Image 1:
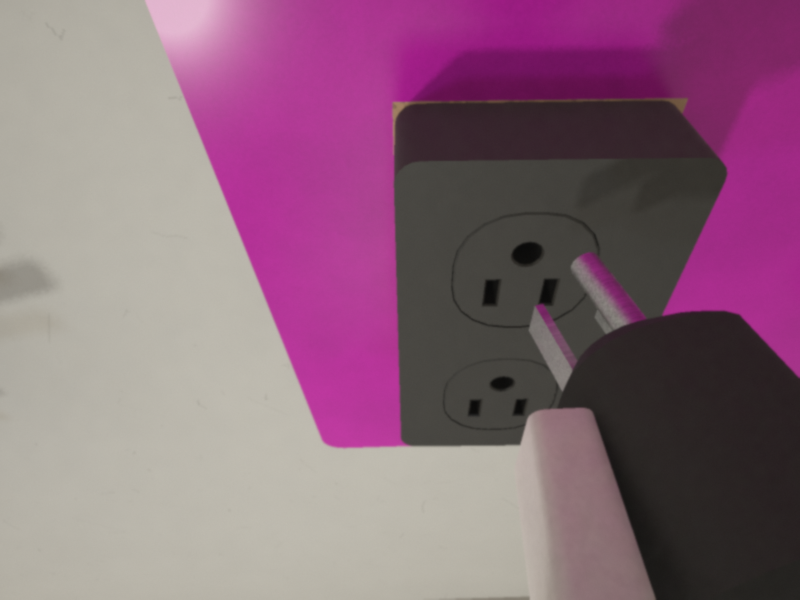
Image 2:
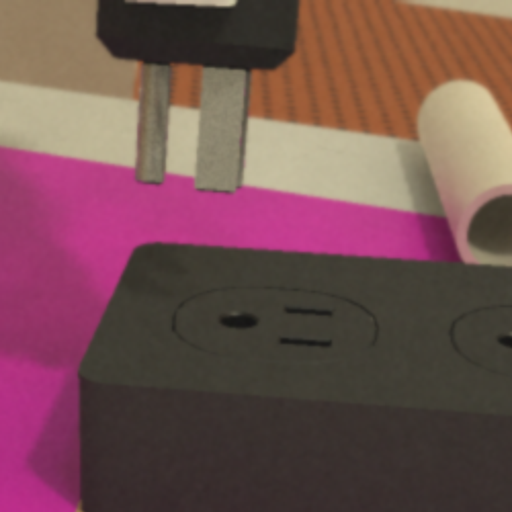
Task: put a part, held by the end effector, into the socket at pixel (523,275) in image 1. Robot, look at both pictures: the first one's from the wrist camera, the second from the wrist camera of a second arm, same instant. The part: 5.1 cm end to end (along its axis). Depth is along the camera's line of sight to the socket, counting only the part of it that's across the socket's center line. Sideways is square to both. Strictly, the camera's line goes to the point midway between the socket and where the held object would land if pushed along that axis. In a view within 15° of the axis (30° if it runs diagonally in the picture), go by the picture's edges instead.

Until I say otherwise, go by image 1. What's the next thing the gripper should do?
Swing the part's tail end 12° left and 6° toward the camera, pivoting on its tip. Shift the part 8.4 mm left and 13.2 mm away from the camera. Then guide it straight in.

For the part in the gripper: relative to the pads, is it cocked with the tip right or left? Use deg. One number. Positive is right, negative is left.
-12

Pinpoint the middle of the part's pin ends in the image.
(575, 288)

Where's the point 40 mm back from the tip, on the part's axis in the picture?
(733, 520)

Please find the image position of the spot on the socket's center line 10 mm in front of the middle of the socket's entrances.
(531, 308)

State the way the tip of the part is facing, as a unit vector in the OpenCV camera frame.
[-0.24, -0.69, 0.68]

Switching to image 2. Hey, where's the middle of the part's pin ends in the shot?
(186, 186)

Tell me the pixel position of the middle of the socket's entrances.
(275, 322)

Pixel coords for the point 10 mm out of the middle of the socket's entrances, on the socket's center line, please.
(278, 263)

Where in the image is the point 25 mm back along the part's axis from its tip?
(198, 15)

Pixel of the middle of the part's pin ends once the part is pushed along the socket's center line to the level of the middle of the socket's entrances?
(183, 308)

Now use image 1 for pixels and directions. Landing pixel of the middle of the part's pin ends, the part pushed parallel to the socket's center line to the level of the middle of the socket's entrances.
(550, 217)

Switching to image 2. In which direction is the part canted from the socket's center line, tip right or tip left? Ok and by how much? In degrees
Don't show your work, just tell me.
left, 2°

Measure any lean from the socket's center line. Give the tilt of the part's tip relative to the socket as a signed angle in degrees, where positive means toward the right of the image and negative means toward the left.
-2°
